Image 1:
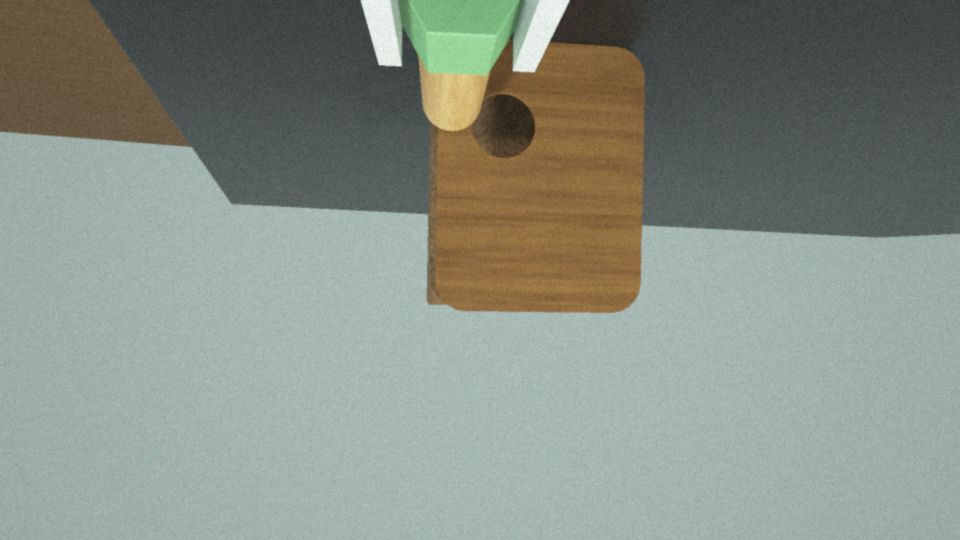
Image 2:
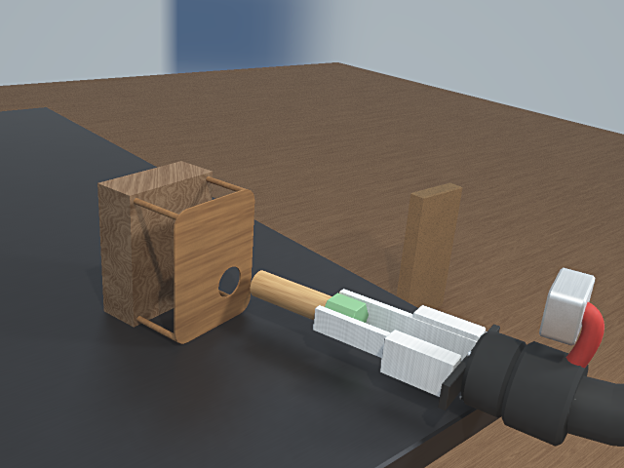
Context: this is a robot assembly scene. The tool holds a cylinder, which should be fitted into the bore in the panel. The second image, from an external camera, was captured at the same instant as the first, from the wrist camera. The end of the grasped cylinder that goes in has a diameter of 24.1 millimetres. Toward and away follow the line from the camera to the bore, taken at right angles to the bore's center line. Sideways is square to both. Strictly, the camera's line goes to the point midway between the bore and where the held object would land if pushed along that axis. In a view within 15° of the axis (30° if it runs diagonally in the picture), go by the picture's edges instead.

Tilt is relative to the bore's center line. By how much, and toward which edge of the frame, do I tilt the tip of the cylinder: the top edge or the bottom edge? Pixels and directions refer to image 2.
2° toward the top edge

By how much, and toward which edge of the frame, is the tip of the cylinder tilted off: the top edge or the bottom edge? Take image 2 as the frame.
2° toward the bottom edge

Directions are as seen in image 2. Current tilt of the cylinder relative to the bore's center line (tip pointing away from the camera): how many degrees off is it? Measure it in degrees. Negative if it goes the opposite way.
-2

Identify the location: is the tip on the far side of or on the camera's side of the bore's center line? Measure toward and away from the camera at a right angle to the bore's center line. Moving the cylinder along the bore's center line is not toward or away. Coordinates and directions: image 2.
far side

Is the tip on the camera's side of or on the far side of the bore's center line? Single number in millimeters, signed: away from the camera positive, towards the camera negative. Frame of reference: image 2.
22.8
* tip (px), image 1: (451, 101)
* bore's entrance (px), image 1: (503, 125)
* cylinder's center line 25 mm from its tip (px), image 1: (453, 81)
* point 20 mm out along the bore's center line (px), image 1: (512, 113)
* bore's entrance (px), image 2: (229, 282)
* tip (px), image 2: (258, 283)
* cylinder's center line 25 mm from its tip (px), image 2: (281, 292)
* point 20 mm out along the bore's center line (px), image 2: (247, 289)
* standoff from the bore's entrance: 12.6 mm
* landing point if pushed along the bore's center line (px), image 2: (247, 278)
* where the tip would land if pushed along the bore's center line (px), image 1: (449, 109)
